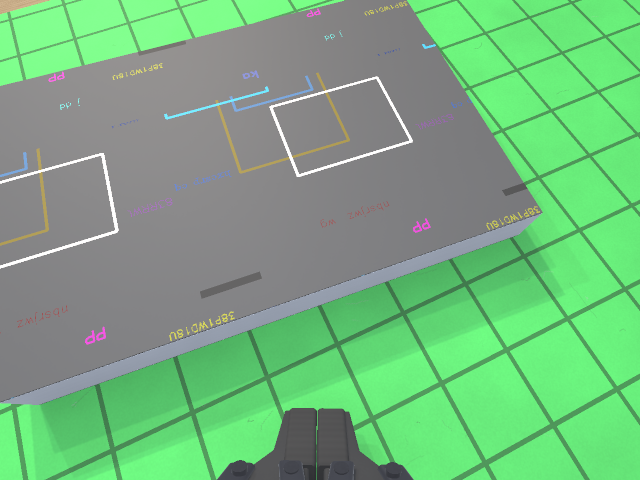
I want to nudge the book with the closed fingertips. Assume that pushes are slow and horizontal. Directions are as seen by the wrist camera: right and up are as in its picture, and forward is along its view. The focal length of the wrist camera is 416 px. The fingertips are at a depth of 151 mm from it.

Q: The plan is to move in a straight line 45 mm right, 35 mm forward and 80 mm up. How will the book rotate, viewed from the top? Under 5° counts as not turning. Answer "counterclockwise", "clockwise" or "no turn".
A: counterclockwise

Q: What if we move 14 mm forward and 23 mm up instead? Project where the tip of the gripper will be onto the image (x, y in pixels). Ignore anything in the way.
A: (317, 356)

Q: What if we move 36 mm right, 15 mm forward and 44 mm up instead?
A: (407, 304)

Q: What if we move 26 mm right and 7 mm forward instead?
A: (385, 422)

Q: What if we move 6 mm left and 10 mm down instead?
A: (300, 457)
